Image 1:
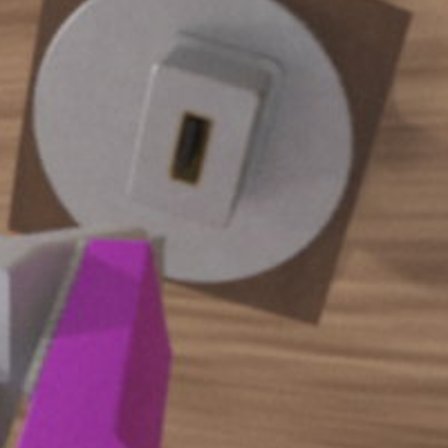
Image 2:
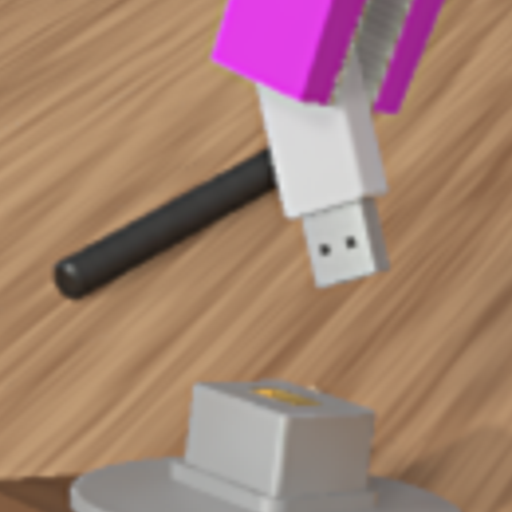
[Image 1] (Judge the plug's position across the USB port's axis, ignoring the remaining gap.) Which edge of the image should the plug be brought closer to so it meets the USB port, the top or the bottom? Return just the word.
top

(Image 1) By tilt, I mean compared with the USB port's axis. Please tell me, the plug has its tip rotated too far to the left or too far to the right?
Too far to the right.

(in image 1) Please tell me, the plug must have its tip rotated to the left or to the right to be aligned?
To the left.

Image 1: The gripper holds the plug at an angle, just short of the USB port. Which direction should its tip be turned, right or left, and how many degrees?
Left, 4 degrees

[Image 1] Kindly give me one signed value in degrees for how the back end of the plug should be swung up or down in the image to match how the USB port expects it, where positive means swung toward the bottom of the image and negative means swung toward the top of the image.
+21°

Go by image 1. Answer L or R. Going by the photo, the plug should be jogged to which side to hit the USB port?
R

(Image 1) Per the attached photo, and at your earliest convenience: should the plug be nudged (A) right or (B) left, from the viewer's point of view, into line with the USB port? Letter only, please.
A

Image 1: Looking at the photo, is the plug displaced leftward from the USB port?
Yes

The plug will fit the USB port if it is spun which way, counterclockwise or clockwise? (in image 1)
clockwise
